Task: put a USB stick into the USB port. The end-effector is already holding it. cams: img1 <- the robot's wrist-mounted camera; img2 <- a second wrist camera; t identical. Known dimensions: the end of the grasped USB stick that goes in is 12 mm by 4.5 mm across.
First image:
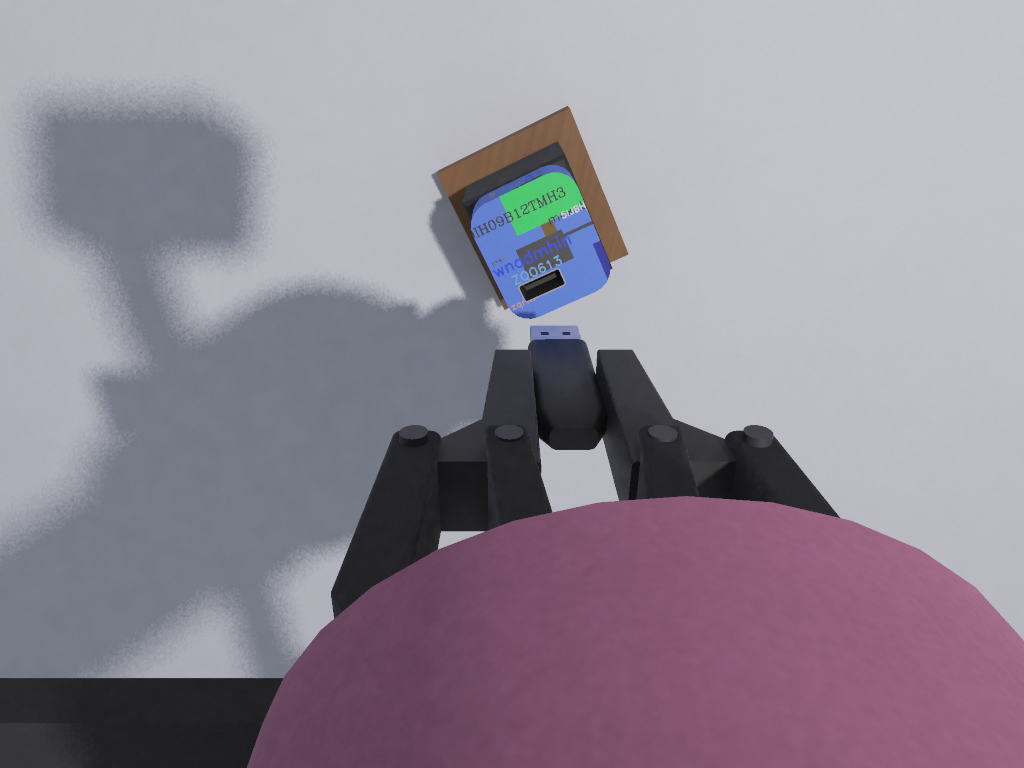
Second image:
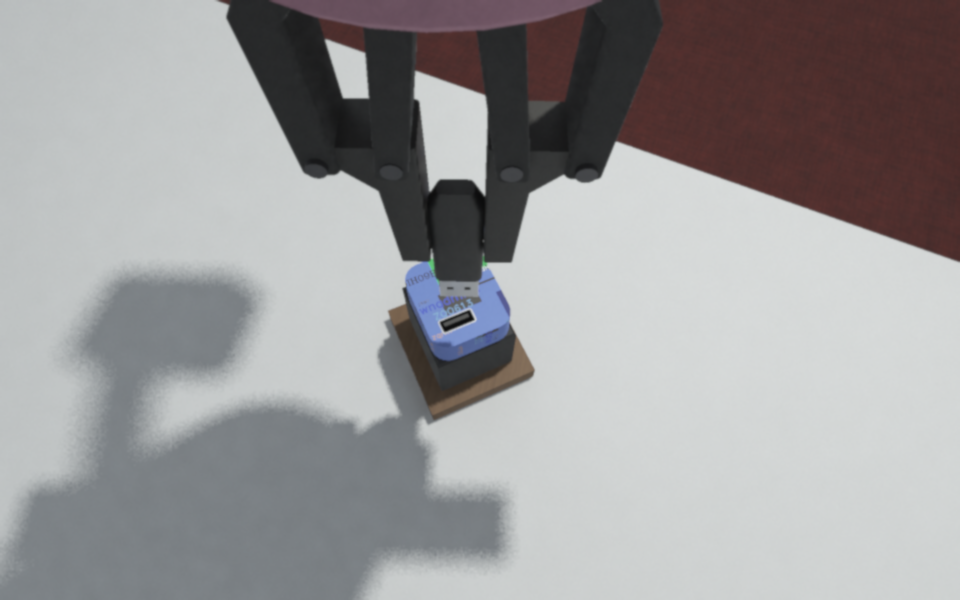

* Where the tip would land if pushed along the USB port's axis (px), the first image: (546, 295)
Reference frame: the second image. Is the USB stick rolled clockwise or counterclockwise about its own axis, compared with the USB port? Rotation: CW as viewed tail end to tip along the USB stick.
Clockwise
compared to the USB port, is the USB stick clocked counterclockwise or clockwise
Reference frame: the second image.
clockwise
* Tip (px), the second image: (459, 290)
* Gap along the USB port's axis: 30 mm
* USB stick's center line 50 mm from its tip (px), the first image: (572, 432)
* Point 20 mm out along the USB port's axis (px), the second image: (455, 296)
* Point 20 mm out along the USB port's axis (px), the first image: (545, 308)
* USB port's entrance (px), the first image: (541, 285)
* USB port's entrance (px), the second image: (457, 321)
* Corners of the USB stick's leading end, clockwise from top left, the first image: (530, 325), (577, 325), (576, 341), (529, 341)
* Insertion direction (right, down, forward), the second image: [-0.01, 0.45, 0.90]
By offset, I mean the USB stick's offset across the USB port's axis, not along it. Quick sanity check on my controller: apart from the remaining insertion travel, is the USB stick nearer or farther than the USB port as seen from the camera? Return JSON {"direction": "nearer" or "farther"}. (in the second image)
{"direction": "nearer"}
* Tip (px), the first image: (553, 333)
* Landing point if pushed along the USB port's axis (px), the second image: (461, 328)
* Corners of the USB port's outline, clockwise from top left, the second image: (438, 321), (470, 309), (475, 320), (444, 333)
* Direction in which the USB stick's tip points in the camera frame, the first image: [0.00, -0.44, 0.90]
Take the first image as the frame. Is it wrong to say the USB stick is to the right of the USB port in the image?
No
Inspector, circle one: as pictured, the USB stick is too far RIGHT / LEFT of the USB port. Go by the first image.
Right
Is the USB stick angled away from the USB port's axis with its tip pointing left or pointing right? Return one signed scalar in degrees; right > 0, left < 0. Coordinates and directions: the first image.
0
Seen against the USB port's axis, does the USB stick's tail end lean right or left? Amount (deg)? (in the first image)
0°
